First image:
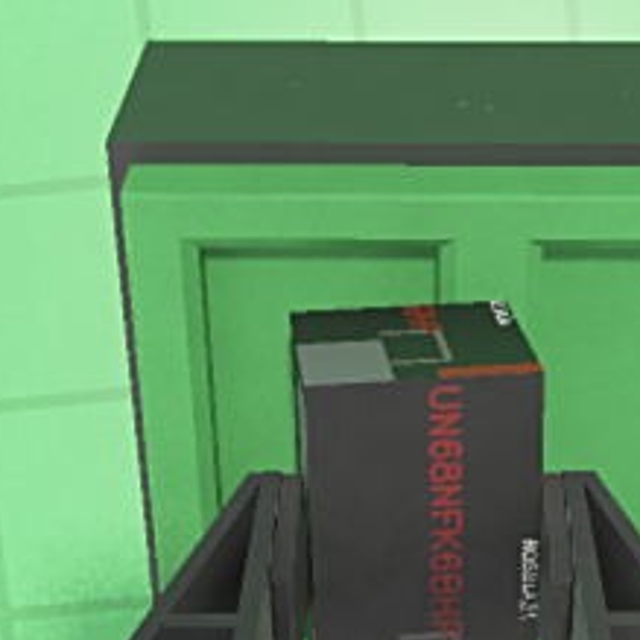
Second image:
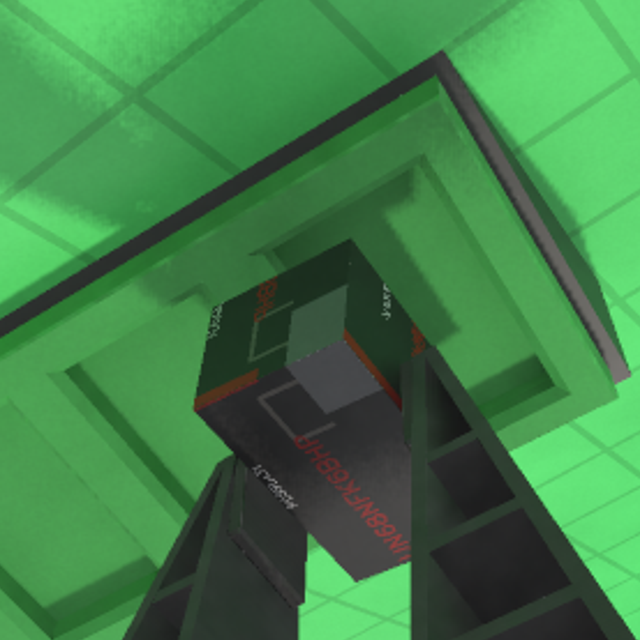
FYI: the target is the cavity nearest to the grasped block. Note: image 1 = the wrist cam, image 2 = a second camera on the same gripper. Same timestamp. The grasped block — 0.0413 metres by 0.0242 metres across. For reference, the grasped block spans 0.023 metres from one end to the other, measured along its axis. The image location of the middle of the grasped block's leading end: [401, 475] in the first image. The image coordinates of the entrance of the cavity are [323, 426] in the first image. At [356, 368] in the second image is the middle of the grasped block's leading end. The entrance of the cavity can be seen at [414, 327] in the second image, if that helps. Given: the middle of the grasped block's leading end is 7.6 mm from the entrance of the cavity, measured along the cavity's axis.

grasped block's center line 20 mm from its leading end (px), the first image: [424, 551]
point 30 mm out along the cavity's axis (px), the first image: [310, 568]
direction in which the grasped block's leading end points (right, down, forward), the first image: [-0.13, -0.46, 0.88]
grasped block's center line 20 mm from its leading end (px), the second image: [350, 459]
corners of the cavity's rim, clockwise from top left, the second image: [262, 259], [418, 168], [557, 391], [411, 464]
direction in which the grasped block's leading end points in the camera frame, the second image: [0.04, -0.70, 0.71]
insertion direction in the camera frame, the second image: [0.00, -0.57, 0.82]
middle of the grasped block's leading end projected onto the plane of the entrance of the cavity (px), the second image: [356, 344]
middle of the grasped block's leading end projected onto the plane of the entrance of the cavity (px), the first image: [401, 442]

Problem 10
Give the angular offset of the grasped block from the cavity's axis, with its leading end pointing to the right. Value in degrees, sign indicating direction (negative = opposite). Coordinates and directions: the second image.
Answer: 3

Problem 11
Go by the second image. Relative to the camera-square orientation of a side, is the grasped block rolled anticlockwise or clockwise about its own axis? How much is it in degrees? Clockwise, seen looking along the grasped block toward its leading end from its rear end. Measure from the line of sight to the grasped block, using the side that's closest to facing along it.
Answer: anticlockwise, 35 degrees

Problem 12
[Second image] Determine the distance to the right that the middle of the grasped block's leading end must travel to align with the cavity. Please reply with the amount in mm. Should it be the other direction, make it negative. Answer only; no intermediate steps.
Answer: 9.2

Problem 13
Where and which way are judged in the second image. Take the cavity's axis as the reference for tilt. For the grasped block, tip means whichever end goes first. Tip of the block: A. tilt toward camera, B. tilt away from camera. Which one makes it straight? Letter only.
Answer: B

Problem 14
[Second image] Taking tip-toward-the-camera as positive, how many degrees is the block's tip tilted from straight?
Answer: 10 degrees

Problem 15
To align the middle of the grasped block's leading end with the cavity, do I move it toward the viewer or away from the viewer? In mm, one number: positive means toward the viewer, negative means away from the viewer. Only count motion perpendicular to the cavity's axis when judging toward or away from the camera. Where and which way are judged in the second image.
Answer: 2.5

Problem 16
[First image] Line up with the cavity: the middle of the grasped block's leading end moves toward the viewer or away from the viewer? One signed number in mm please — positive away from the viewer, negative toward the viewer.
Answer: -1.6

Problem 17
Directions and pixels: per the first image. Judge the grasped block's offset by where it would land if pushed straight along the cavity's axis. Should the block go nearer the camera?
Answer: Yes
